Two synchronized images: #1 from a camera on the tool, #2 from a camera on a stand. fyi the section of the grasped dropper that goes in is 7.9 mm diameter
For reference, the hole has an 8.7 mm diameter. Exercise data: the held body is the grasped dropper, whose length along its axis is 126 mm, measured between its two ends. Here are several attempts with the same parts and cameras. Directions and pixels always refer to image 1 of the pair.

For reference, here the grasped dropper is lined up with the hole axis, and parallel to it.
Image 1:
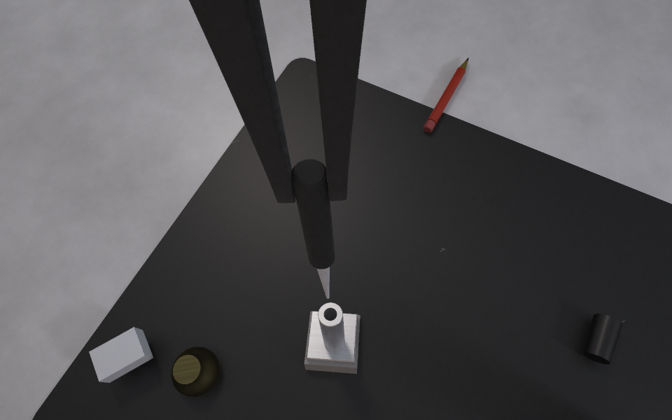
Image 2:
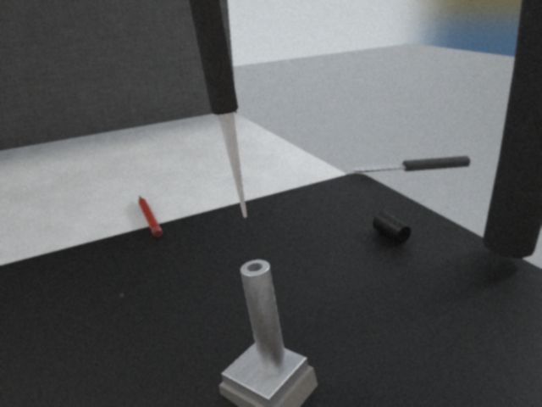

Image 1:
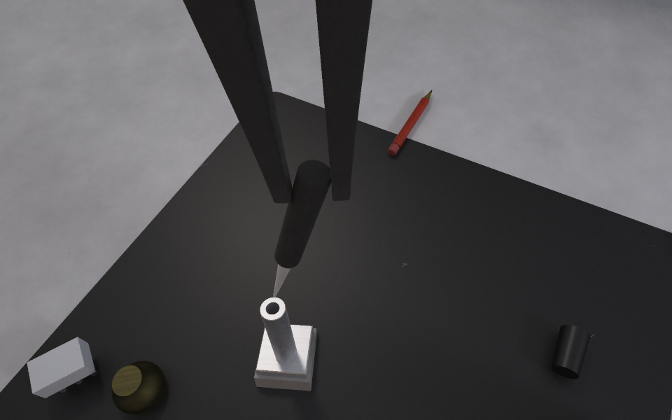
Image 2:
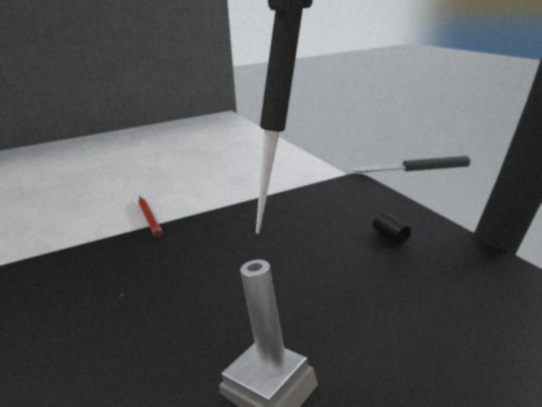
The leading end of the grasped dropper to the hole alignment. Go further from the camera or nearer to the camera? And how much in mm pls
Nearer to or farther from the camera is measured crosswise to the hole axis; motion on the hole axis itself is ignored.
Further, 4.0 mm
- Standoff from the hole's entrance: 19.3 mm

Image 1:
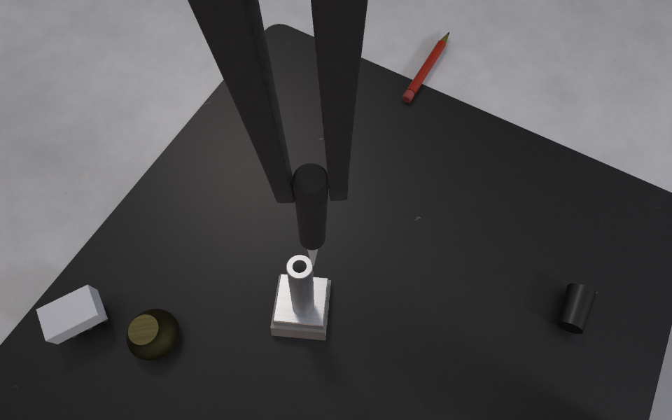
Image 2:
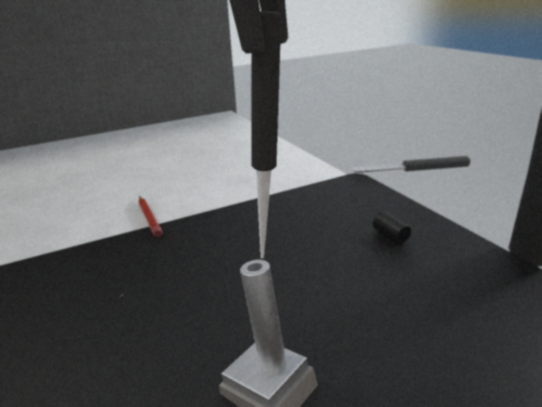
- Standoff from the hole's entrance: 1.5 mm

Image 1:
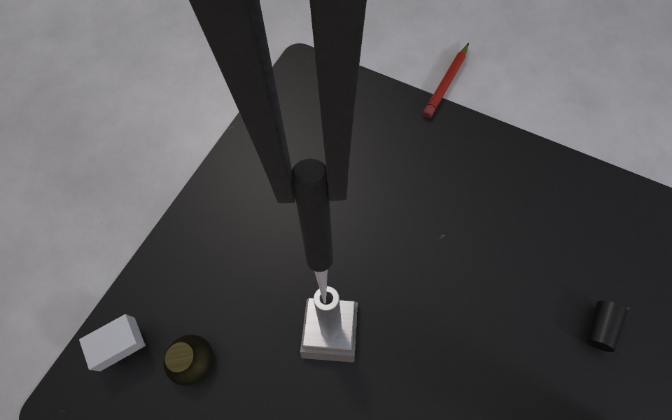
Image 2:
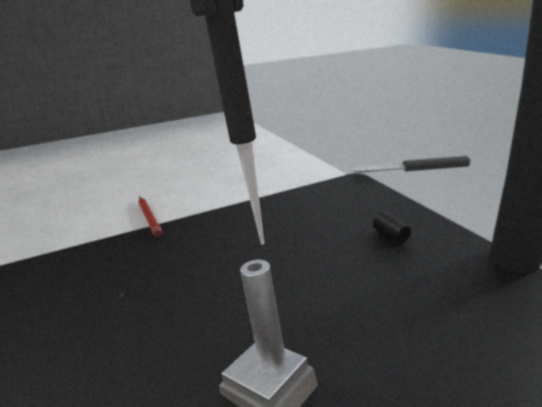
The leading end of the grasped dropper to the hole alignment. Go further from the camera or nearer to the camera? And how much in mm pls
Further, 8.4 mm
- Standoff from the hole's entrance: 15.9 mm
